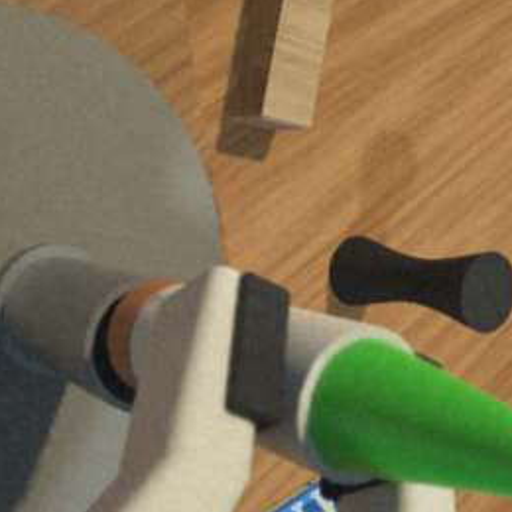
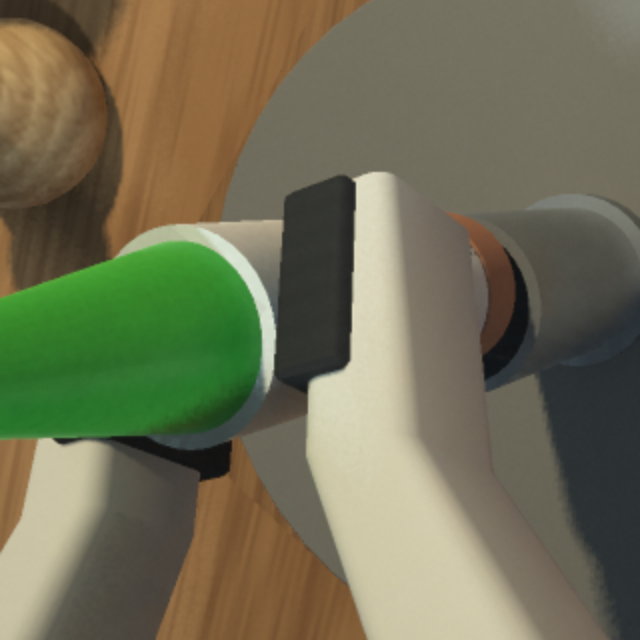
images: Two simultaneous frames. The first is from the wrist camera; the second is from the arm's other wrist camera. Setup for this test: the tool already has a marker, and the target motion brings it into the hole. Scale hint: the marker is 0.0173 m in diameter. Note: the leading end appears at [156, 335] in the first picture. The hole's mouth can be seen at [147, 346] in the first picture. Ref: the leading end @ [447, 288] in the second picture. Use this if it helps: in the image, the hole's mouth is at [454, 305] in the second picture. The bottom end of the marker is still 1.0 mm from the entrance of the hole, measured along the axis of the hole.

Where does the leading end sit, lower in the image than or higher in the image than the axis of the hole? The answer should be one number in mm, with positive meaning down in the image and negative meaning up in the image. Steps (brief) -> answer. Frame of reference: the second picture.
Leading end at [447, 288], hole at [454, 305]
Gap along the axis ≈ 1.0 mm
Pushed straight in, it lands at [451, 287]
Its miss has a component of 18.1 px up in the image
Scale that way ≈ 8.78 px/mm
Offset = 18.1 / 8.78 = 2.1 mm
So: -2.1
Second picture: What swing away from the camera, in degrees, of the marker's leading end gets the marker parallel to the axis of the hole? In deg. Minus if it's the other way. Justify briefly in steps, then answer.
Leading end at [447, 288]
50 mm back along its center line: [169, 339]
If it were straight, that would be at [169, 339]
The difference has a component of 0.0 px away from the camera
At about 10.63 px/mm, that's 0.0 / 10.63 = 0.0 mm
Its back end leans asin(0.0 / 50) = 0° that way
So: 0
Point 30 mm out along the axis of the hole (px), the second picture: [318, 335]
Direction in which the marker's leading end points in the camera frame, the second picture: [0.43, -0.05, 0.90]
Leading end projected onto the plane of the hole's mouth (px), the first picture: [153, 334]
